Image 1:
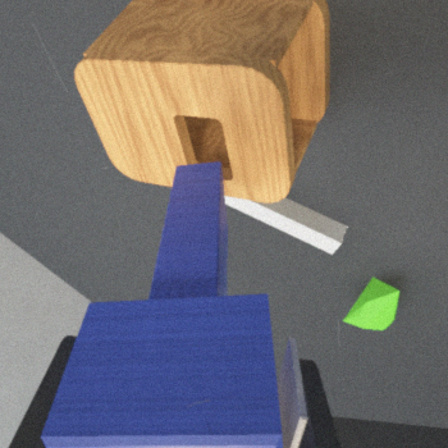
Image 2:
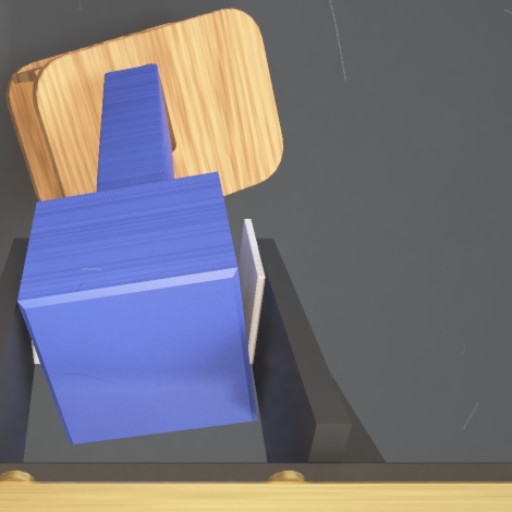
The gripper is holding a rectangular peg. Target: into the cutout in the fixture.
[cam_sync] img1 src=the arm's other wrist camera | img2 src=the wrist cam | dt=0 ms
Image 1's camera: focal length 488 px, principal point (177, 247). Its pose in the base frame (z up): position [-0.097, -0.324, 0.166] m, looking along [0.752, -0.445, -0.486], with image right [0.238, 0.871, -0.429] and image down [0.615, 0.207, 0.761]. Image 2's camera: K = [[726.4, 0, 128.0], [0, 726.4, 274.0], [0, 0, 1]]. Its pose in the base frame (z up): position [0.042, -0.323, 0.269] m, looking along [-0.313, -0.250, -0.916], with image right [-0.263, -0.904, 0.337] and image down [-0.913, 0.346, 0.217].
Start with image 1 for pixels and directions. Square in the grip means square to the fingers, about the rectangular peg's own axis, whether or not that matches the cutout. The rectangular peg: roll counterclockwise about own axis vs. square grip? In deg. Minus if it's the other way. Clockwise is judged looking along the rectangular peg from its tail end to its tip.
11
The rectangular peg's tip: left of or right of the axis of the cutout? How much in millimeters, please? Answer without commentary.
8.0 mm right
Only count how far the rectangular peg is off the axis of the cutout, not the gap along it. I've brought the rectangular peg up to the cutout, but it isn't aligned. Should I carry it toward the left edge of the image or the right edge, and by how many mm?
The left edge, 8.0 mm
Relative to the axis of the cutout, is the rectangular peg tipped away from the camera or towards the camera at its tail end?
towards
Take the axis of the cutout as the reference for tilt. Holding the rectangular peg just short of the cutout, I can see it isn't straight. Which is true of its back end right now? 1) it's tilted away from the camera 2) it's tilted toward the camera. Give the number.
2
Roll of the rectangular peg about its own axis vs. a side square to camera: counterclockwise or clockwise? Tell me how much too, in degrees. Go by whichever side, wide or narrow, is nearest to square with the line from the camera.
11° counterclockwise
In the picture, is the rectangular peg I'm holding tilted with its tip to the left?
Yes
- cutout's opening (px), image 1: (204, 149)
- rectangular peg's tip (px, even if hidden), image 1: (202, 196)
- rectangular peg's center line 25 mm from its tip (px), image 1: (199, 236)
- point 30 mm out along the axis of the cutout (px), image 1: (167, 209)
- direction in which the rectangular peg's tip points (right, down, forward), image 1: [0.09, -0.56, 0.82]
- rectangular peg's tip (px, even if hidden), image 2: (138, 108)
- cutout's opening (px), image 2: (141, 115)
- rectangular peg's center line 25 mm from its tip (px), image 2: (139, 149)
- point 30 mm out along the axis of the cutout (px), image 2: (179, 117)
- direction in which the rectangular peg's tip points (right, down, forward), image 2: [0.00, -0.60, 0.80]
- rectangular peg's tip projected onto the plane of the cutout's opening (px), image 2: (117, 108)
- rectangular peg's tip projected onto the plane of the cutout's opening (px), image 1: (223, 160)
